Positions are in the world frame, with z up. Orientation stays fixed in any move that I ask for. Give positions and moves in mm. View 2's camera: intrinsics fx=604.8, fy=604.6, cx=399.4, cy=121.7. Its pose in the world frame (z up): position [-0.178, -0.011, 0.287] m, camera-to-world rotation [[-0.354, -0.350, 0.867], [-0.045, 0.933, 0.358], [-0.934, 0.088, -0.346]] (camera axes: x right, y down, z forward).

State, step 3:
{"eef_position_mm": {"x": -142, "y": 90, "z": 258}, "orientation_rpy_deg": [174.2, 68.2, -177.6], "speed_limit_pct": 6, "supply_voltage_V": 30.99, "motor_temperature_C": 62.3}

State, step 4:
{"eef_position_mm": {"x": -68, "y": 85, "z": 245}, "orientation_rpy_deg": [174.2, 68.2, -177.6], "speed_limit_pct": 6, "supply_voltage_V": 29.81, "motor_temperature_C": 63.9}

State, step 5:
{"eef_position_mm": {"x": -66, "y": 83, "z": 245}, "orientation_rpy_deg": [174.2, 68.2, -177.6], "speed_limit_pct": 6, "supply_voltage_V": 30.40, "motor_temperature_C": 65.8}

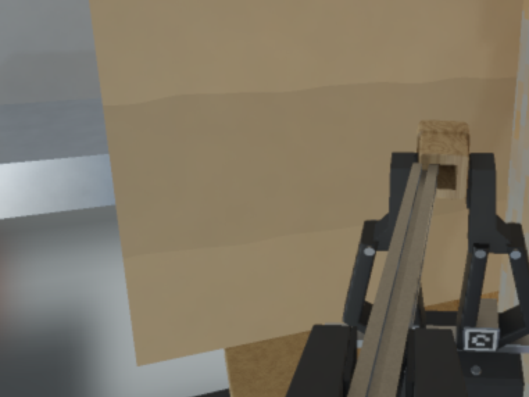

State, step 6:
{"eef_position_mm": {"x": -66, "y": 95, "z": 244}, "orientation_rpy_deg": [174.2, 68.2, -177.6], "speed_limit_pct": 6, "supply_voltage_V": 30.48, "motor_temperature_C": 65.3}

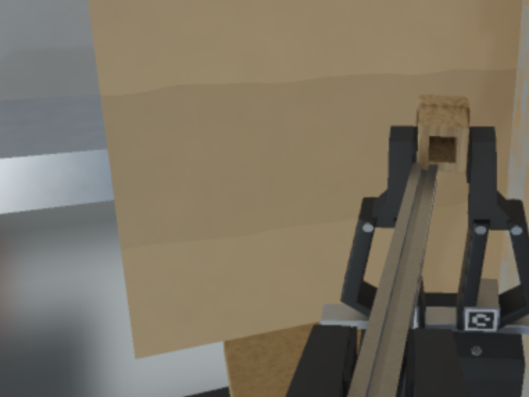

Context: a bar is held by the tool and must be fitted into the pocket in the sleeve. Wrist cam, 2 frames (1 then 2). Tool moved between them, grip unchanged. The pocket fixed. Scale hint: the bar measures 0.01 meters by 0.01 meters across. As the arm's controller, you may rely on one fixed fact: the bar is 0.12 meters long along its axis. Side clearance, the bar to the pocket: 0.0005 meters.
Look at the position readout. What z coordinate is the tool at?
244

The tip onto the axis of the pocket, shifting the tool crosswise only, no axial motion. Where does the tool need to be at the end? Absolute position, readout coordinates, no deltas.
{"x": -68, "y": 84, "z": 238}

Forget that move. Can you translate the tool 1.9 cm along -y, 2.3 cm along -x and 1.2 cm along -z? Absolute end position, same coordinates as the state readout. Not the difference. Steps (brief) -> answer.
Now at {"x": -66, "y": 95, "z": 244}
Move by {"x": -23, "y": -19, "z": -12}
x: -66 - 23 = -89
y: 95 - 19 = 76
z: 244 - 12 = 232
=> {"x": -89, "y": 76, "z": 232}
